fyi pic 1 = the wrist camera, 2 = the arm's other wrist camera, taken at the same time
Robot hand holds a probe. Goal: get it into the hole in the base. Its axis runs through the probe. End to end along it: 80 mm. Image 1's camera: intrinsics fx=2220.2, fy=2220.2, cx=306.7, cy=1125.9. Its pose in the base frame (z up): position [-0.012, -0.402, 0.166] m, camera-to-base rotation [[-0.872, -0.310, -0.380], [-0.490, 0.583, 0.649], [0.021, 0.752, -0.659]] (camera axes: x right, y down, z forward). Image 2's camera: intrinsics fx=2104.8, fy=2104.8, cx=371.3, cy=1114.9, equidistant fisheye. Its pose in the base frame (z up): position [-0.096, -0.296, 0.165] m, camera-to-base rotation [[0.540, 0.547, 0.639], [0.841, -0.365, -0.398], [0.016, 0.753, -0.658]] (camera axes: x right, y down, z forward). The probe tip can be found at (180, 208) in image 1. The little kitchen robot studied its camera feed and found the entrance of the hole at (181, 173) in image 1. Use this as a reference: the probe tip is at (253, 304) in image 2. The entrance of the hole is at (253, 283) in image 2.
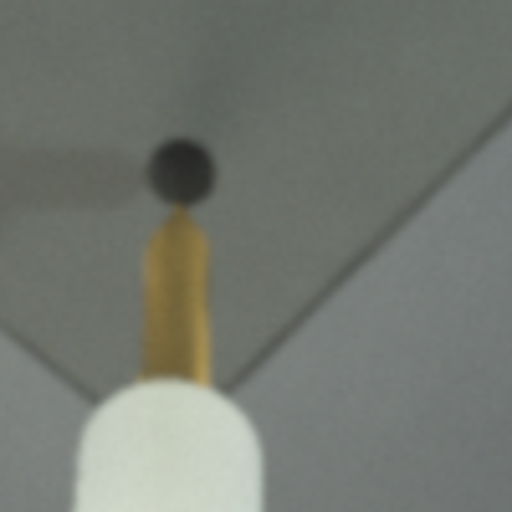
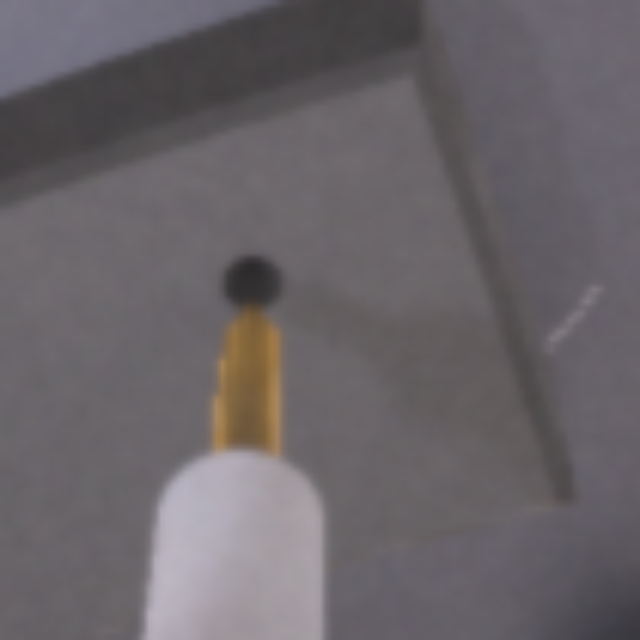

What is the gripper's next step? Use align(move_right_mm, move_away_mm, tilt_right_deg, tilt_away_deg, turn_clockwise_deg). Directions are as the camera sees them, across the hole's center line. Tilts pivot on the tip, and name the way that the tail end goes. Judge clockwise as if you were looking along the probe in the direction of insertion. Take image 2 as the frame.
align(-0.1, 0.3, 0, 0, 0)
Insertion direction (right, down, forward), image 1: [-0.02, -0.75, 0.66]
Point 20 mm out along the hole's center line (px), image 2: (244, 414)
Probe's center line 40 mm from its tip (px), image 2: (235, 617)
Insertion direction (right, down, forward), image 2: [-0.02, -0.75, 0.66]
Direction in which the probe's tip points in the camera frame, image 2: [-0.02, -0.75, 0.66]
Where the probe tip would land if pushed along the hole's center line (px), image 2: (255, 280)
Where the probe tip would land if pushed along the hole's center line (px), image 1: (181, 178)

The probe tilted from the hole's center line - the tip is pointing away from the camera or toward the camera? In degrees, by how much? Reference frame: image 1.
0°
